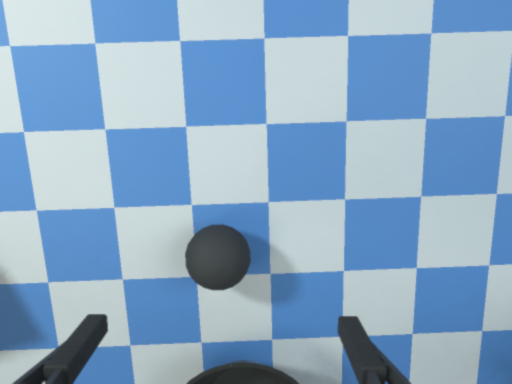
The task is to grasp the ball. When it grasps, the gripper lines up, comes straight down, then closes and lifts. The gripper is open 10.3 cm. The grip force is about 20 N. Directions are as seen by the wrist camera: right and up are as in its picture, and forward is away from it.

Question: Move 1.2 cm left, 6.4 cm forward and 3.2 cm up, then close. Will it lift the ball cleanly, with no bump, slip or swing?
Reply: No

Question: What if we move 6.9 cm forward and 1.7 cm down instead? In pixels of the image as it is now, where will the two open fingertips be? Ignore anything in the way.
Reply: [153, 308] and [312, 310]

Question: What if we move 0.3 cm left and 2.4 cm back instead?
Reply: [74, 346] and [343, 347]

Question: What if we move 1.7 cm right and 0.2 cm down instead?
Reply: [146, 328] and [374, 329]

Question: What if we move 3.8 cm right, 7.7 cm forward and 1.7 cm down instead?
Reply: [214, 304] and [367, 305]

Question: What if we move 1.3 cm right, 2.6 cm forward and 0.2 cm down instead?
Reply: [153, 308] and [350, 309]

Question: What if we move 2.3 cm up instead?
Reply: [108, 270] and [337, 272]
